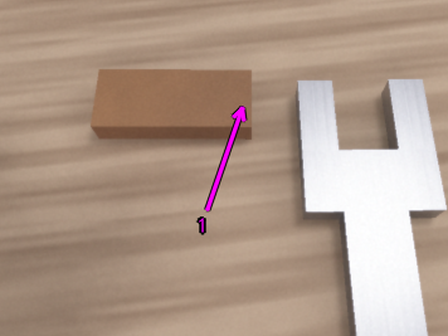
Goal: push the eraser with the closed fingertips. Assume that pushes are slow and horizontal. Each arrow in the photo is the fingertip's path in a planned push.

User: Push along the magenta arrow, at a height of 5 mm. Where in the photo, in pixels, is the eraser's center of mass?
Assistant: (175, 104)

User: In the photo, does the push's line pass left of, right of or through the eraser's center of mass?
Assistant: Right of it

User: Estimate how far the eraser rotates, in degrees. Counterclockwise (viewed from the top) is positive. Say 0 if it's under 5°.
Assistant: 22
